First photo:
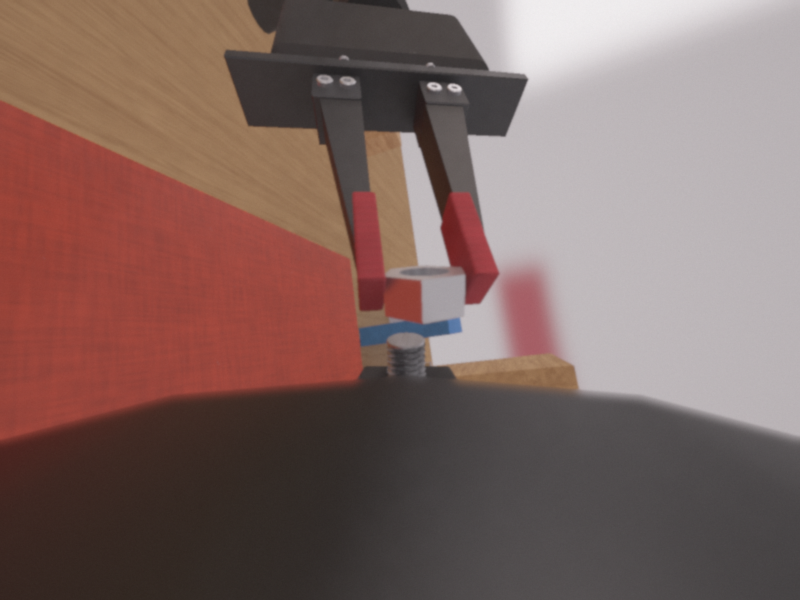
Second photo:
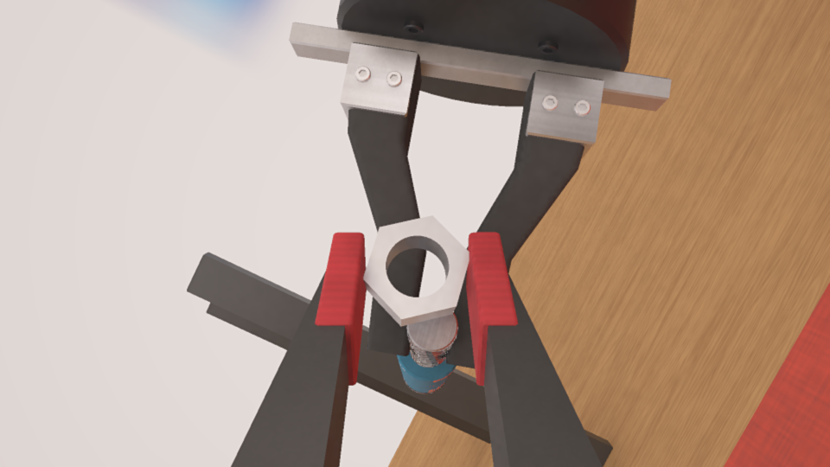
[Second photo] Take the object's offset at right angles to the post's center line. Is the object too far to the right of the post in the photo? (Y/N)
N
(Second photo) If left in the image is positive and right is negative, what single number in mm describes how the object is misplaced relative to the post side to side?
+4 mm
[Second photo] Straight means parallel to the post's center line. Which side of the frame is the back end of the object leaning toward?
Right
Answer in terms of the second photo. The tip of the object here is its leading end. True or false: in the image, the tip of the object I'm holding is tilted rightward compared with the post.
False
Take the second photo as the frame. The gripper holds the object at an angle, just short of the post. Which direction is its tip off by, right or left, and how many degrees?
Left, 2 degrees
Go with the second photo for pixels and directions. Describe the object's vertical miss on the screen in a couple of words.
Too far up
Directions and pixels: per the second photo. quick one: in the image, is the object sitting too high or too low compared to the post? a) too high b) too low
a
